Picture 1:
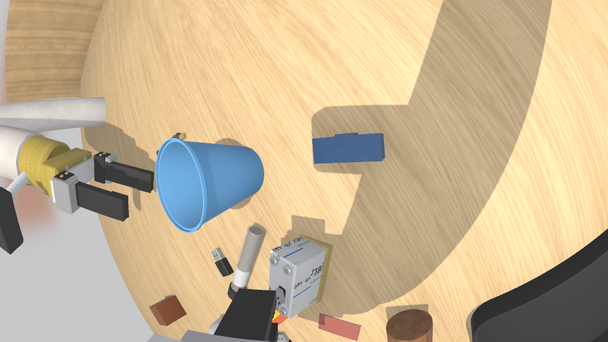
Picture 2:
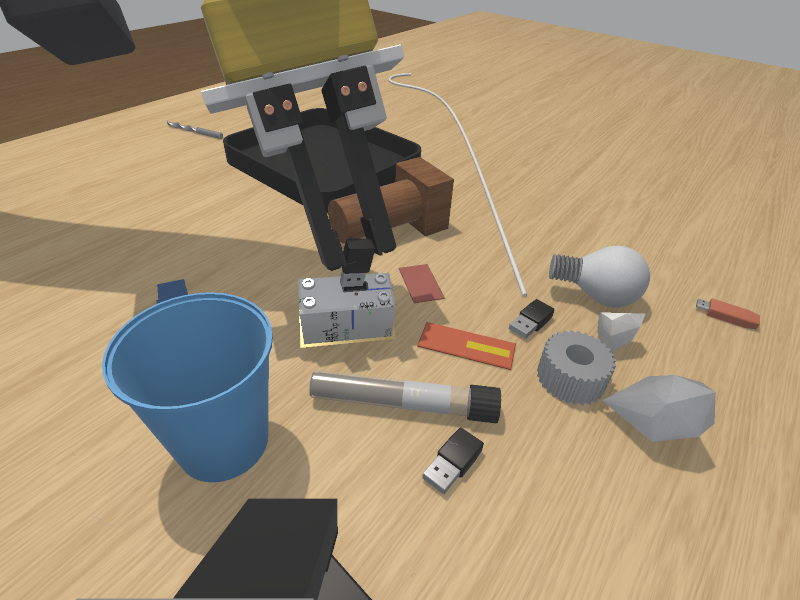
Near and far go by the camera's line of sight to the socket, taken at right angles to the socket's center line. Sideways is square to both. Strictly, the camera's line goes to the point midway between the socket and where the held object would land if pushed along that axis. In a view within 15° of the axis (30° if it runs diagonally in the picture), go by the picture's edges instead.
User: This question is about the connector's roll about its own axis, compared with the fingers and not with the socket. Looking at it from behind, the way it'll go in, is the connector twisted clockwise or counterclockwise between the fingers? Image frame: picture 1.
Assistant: clockwise
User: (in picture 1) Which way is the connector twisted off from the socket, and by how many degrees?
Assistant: Counterclockwise, 7°
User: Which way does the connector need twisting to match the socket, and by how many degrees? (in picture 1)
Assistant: Clockwise, 7°
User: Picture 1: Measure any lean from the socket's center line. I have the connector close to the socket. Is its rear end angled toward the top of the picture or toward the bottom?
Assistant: Bottom
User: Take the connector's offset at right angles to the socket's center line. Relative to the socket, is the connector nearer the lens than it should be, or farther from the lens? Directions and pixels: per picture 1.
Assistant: Nearer
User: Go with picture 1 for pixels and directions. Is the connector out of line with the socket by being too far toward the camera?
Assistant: Yes
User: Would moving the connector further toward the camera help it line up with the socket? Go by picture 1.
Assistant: No
